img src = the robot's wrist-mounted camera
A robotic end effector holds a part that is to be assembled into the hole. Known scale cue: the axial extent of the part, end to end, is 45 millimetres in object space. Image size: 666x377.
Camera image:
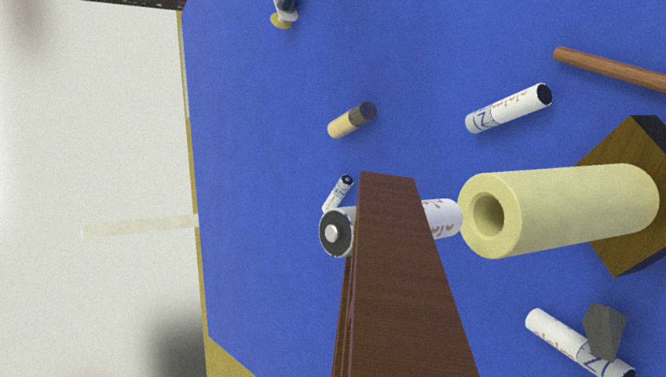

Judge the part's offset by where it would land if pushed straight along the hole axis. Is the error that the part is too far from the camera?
Yes
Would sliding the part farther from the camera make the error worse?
Yes
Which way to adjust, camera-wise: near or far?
Near.
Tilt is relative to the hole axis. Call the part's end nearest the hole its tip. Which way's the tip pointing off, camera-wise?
Away from the camera.
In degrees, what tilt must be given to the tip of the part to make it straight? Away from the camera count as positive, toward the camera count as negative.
-18°
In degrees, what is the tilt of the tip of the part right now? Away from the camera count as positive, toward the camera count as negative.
+18°
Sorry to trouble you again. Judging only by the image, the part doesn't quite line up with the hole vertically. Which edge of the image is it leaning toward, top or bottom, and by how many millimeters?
Top, 1 mm
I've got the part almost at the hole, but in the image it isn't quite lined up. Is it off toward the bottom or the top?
top
